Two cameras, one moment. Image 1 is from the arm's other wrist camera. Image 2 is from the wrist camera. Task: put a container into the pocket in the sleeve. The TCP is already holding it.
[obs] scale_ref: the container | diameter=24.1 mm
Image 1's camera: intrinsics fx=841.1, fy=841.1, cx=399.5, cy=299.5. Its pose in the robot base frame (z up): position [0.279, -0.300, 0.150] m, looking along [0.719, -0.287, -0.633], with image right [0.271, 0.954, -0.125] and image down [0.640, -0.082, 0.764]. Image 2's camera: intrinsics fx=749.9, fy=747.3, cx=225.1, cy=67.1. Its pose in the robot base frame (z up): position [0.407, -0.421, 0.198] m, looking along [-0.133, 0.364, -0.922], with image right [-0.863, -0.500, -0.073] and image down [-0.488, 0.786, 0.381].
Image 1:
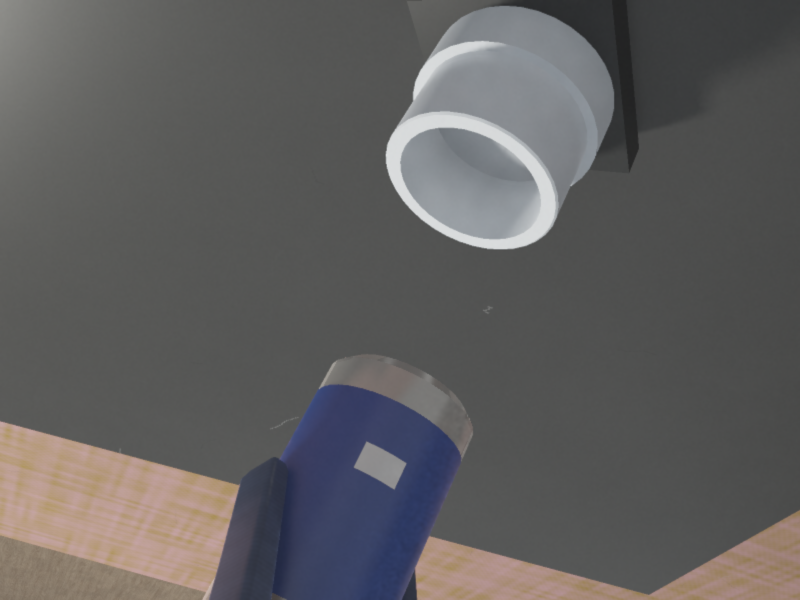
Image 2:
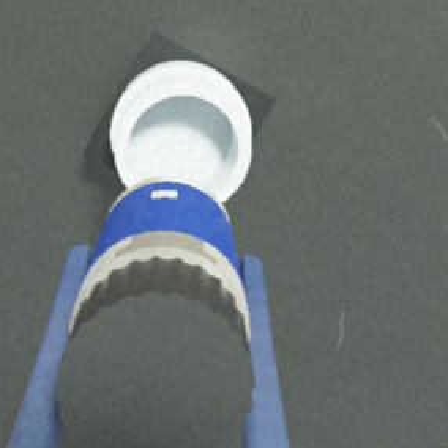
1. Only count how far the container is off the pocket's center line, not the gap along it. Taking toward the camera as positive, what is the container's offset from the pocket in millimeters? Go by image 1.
3.1 mm
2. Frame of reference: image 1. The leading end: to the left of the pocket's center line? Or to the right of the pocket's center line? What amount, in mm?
Right, 6.6 mm
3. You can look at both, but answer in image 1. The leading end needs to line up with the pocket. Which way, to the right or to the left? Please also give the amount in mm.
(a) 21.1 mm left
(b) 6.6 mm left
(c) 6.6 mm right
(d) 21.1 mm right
b
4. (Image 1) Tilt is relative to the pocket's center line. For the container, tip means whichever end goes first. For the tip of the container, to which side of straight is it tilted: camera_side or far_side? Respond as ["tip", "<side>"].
["tip", "camera_side"]
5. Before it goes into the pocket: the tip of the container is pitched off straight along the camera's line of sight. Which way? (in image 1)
Toward the lens
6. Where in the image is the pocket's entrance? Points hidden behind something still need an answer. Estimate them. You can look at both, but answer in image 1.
[468, 186]
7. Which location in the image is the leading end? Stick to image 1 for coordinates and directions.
[405, 392]
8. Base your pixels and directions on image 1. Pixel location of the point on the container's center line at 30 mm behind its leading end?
[316, 573]
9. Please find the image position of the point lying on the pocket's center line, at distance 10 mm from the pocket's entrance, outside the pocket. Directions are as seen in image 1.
[448, 224]
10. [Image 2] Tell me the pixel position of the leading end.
[167, 234]
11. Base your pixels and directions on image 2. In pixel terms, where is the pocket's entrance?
[183, 149]
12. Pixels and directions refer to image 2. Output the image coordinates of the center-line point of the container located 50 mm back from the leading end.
[158, 357]
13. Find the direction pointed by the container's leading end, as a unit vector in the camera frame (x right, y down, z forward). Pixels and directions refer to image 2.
[-0.05, -0.09, 0.99]
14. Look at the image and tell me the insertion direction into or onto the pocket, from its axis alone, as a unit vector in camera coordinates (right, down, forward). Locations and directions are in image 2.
[-0.08, -0.12, 0.99]
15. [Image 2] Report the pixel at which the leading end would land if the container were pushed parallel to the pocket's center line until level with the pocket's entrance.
[166, 173]
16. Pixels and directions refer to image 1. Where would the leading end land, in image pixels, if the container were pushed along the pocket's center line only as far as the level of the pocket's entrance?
[505, 193]
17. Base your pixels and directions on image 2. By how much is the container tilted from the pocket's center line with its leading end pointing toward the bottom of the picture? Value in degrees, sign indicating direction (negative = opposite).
2
